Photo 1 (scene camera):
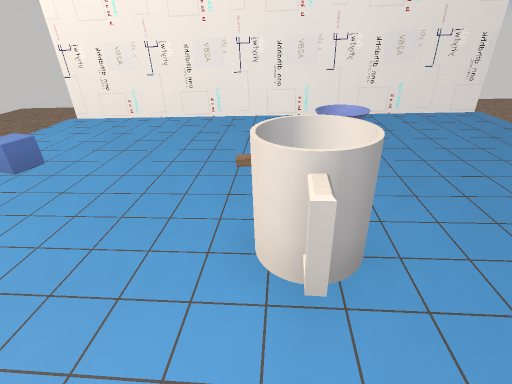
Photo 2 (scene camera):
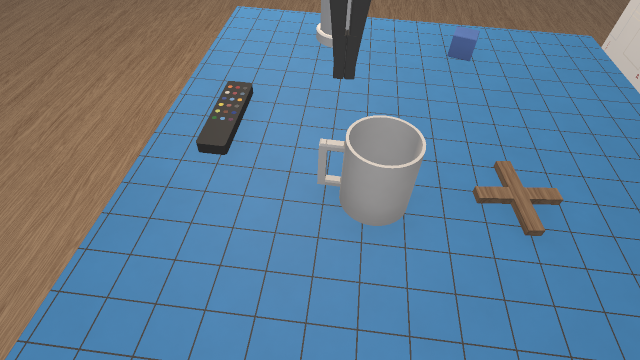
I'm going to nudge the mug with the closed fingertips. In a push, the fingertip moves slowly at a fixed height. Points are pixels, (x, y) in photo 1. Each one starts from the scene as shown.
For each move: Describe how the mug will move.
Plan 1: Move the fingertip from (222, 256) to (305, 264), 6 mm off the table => It slides, and turns counterclockwise by about 20° (seen from above).
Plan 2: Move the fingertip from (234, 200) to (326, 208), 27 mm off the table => It slides, and turns clockwise by about 40° (seen from above).
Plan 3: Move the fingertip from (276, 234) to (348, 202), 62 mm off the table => It slides, and turns counterclockwise by about 30° (seen from above).
